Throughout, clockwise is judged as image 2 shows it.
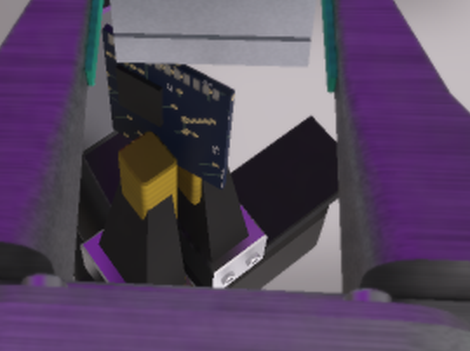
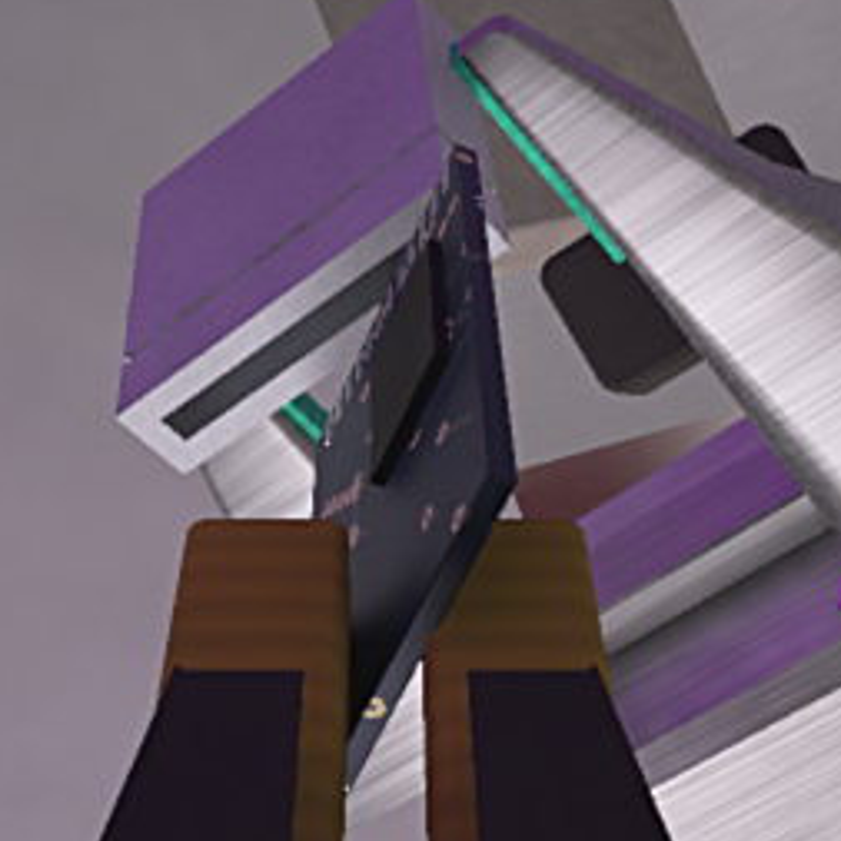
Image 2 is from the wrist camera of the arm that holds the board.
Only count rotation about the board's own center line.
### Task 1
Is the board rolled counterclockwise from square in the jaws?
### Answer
no
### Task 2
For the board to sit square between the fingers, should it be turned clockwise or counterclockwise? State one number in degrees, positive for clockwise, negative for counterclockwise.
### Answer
-22
